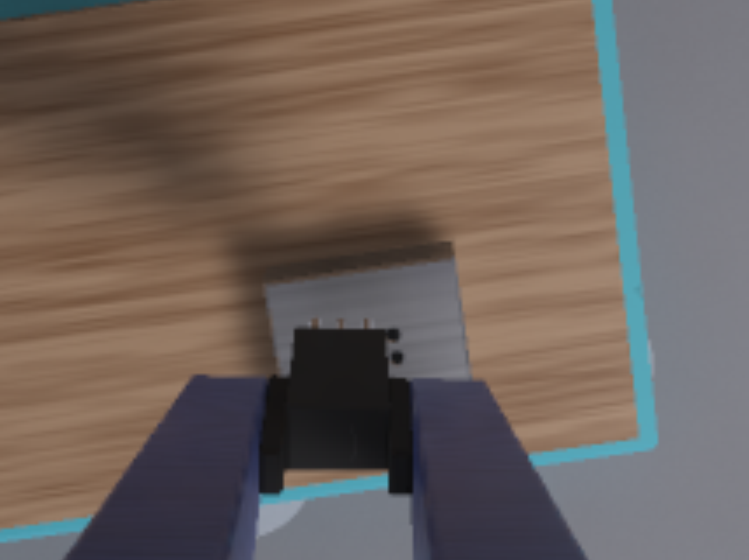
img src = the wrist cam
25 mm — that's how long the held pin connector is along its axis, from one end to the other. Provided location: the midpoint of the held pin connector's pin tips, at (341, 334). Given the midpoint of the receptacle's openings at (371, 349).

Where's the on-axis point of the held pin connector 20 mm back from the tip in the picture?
(338, 417)

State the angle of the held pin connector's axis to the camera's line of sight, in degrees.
21°

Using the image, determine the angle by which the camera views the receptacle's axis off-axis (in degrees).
17°

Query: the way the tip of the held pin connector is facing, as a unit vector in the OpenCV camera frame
[-0.06, -0.35, 0.94]

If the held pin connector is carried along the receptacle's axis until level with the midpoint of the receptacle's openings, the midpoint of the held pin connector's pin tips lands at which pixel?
(343, 309)

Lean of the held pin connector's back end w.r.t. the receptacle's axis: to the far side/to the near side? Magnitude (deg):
Far side, 4°

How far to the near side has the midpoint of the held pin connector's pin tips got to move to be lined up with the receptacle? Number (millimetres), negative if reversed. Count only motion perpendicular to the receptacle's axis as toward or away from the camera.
-4.3

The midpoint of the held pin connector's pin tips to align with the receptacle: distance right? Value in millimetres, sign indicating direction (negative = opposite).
3.1

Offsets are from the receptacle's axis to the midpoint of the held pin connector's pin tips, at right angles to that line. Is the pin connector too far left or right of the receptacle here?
left

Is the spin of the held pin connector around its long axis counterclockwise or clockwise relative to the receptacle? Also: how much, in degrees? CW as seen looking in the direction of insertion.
Clockwise, 10°

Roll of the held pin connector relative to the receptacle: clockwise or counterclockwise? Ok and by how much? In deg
Clockwise, 10°
